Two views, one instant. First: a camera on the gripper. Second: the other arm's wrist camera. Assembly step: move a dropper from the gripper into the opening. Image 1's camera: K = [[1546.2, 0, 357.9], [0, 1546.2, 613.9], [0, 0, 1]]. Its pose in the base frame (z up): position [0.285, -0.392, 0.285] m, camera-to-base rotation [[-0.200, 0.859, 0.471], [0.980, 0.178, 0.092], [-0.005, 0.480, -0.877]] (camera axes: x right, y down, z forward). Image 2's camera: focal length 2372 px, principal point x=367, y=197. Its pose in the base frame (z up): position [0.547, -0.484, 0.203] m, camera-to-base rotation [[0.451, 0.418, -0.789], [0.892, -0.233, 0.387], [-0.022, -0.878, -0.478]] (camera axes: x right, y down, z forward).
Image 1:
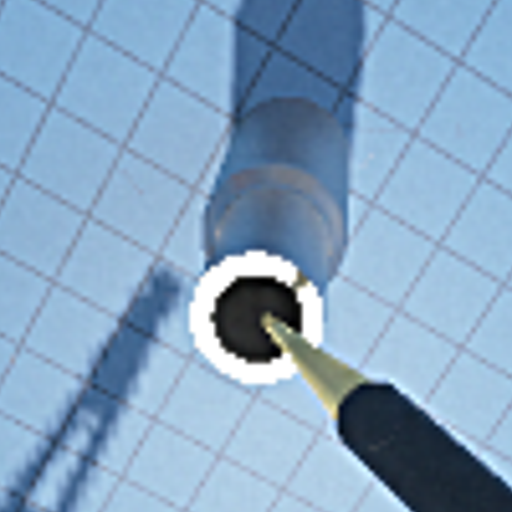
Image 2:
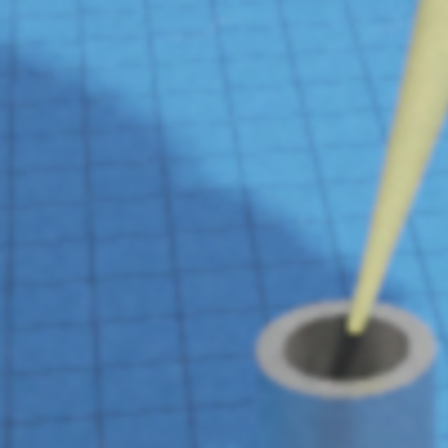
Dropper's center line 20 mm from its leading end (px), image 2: x=408, y=151
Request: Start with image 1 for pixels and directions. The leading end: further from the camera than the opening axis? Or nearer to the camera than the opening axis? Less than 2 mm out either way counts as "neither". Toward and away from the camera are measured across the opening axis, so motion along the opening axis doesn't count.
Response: neither
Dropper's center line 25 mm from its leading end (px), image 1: x=329, y=378
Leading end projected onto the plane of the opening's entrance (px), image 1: x=268, y=317
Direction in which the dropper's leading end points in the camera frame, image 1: [-0.37, -0.45, 0.81]
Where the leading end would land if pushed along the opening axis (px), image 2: x=355, y=341
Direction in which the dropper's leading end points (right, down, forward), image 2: [-0.28, 0.93, 0.25]
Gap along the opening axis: 1.5 mm
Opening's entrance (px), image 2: x=346, y=347
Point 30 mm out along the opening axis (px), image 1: x=242, y=393
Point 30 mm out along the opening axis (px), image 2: x=338, y=90
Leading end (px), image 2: x=354, y=329
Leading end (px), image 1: x=267, y=320
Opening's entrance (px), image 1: x=257, y=319
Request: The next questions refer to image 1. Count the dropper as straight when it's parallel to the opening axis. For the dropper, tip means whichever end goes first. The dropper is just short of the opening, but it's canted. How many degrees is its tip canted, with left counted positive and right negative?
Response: +21.5°
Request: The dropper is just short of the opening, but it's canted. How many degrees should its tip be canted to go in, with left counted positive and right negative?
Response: -21.5°
